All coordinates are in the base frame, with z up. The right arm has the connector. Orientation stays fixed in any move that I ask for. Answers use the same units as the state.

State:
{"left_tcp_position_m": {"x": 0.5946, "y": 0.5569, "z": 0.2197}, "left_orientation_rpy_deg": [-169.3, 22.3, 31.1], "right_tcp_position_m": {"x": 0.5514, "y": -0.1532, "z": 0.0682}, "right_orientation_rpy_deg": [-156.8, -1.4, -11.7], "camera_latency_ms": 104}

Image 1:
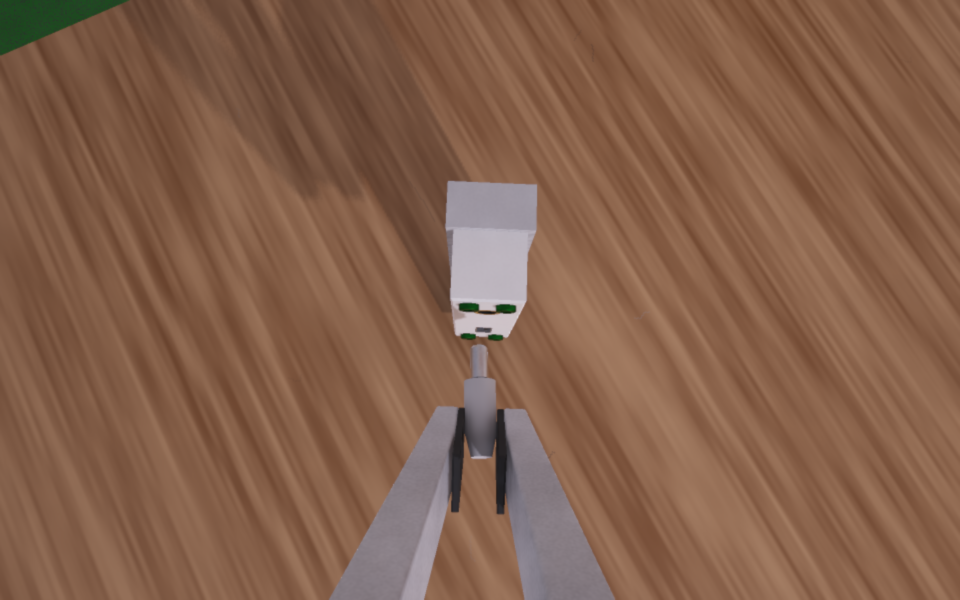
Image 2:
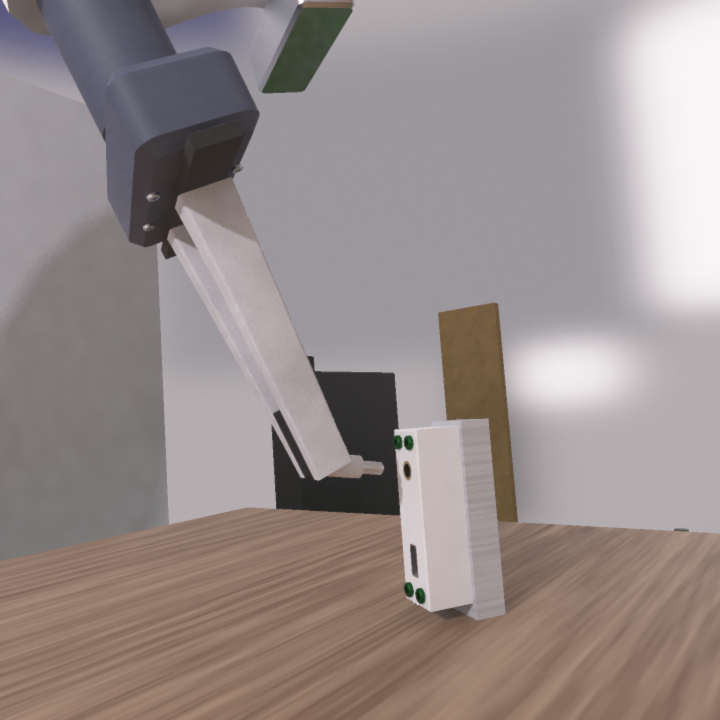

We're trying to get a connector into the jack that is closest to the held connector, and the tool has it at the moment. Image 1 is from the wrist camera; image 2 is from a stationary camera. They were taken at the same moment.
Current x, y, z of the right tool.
{"x": 0.5514, "y": -0.1532, "z": 0.0682}
